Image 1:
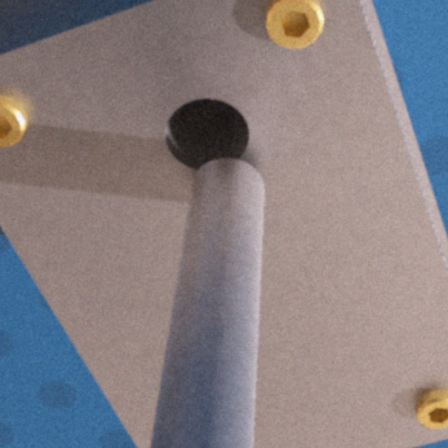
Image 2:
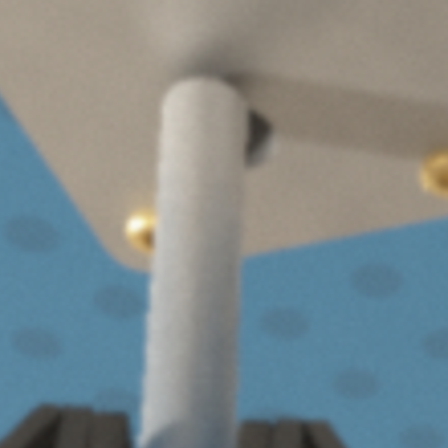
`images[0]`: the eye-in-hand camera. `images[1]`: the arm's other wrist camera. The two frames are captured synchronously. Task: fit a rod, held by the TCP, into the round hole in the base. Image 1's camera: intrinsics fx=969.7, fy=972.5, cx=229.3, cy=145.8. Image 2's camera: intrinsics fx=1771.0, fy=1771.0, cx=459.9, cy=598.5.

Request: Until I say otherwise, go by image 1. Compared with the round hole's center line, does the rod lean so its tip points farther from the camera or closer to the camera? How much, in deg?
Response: 0 degrees

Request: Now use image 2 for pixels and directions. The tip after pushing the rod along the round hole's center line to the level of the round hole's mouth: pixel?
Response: [206, 94]

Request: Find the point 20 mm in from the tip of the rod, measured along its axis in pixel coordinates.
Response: [195, 297]

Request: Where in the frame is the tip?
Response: [205, 106]

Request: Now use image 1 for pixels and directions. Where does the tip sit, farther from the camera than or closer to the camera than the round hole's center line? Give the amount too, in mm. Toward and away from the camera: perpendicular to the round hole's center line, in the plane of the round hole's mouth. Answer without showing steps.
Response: 5 mm farther

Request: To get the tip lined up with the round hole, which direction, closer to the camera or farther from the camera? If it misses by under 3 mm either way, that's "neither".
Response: Closer

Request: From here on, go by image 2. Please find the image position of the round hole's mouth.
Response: [232, 137]

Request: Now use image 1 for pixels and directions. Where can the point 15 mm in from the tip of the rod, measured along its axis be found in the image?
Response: [217, 296]

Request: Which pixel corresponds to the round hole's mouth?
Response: [207, 135]

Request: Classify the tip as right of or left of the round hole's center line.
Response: Right

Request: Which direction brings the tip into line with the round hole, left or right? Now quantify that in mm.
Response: 2 mm left

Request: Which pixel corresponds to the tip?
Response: [228, 186]

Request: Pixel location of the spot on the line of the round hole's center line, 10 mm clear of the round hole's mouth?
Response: [205, 200]

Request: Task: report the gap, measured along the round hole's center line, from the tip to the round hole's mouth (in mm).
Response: 1

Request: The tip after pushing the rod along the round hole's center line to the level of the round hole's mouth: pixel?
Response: [227, 178]

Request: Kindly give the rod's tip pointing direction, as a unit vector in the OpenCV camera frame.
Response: [0.06, -0.53, 0.85]

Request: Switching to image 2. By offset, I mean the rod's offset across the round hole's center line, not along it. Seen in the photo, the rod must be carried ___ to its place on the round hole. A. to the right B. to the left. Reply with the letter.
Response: A
